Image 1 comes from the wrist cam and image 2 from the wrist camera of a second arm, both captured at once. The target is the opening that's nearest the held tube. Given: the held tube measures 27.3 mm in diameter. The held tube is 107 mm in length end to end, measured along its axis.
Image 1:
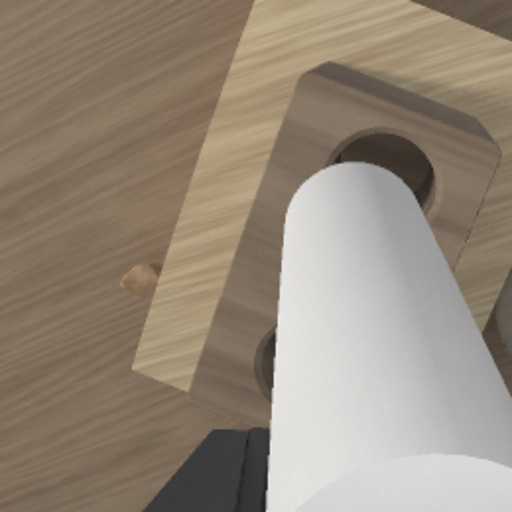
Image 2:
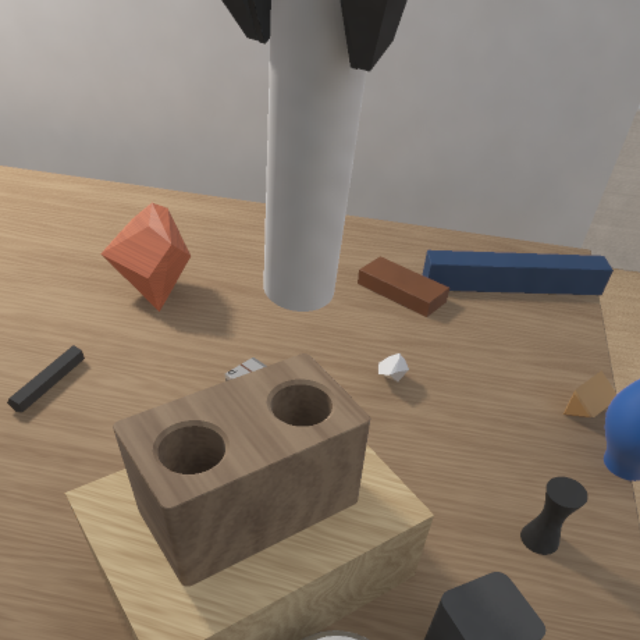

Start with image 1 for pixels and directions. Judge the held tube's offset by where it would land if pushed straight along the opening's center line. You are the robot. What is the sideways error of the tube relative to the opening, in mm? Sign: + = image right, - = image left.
-4 mm
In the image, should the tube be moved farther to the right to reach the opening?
Yes
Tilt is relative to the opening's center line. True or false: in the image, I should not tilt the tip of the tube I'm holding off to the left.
True
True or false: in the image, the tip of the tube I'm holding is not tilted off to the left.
False
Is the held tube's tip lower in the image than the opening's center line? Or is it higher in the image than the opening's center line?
Higher
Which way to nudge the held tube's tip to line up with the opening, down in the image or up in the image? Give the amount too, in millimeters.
Down, 2 mm
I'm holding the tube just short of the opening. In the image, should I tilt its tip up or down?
Down
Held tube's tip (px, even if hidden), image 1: (353, 228)
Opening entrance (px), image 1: (381, 187)
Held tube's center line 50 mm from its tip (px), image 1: (372, 328)
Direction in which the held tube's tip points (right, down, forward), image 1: [-0.11, -0.27, 0.96]
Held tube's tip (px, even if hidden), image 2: (298, 290)
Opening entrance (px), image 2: (301, 402)
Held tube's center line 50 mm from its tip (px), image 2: (310, 158)
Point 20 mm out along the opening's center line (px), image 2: (302, 366)
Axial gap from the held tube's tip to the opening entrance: 53 mm
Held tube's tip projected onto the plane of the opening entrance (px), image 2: (296, 395)
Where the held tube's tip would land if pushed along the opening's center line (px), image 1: (364, 179)
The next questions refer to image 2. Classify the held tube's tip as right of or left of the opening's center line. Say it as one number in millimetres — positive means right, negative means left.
-2
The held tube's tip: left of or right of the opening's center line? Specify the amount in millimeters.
Left, 2 mm
